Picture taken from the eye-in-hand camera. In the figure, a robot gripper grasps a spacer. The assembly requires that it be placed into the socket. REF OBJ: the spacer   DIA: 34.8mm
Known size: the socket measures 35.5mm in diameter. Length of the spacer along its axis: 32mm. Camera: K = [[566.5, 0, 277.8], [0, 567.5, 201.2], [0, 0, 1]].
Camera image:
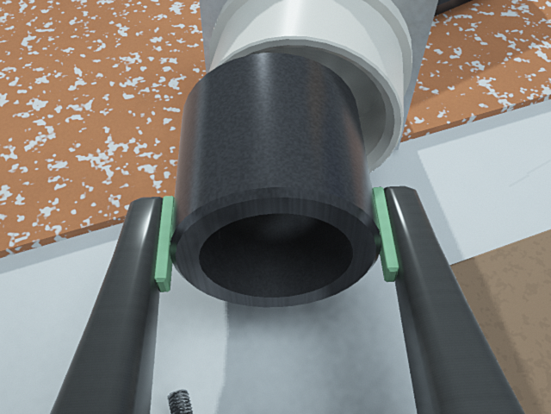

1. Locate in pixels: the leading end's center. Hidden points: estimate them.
(270, 125)

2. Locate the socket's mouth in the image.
(299, 123)

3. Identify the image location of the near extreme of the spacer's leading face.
(281, 53)

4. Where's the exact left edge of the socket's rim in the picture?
(216, 108)

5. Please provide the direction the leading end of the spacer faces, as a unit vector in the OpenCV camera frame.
[-0.04, -0.78, 0.62]

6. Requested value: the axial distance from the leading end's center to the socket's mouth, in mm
5.4 mm

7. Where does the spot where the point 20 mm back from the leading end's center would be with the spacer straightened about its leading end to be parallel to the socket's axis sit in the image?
(254, 203)

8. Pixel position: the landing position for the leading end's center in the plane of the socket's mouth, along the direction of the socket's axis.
(274, 107)

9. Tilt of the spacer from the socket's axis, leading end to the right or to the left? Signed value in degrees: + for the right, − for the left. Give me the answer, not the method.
-10

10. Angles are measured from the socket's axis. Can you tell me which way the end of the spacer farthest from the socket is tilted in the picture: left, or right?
Right

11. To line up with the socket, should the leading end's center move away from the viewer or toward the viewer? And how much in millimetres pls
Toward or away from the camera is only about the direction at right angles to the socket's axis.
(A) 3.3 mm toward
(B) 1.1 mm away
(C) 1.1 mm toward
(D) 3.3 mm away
D

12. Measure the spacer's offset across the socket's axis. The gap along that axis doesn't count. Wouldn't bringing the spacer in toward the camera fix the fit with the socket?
No

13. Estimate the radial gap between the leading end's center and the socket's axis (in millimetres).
6.7 mm
